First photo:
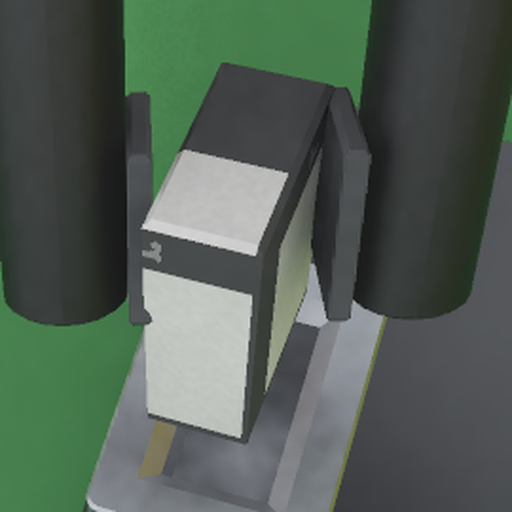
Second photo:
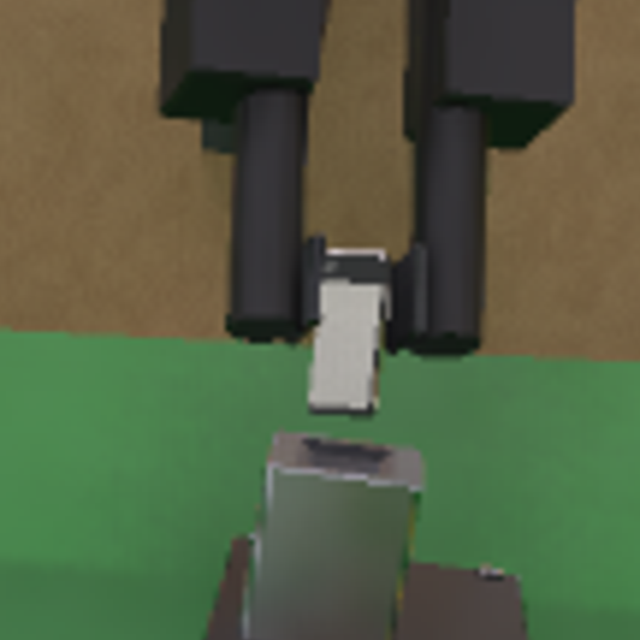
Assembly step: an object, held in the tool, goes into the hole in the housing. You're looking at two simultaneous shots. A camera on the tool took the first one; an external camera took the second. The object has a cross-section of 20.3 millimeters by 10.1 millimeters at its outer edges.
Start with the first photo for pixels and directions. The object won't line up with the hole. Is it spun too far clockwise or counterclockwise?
It's spun 3° too far clockwise.
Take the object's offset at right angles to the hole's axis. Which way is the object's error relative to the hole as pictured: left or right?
Left
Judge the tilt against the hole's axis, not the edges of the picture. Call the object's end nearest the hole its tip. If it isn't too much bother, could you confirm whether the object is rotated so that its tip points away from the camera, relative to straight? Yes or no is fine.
No
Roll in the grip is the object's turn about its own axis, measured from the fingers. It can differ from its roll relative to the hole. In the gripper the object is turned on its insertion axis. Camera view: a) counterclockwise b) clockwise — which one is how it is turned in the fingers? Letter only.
b
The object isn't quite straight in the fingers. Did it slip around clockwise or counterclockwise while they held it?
It slipped around clockwise, 21 degrees.
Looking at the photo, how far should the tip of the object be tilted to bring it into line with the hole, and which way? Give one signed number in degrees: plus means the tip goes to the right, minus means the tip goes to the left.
-2°
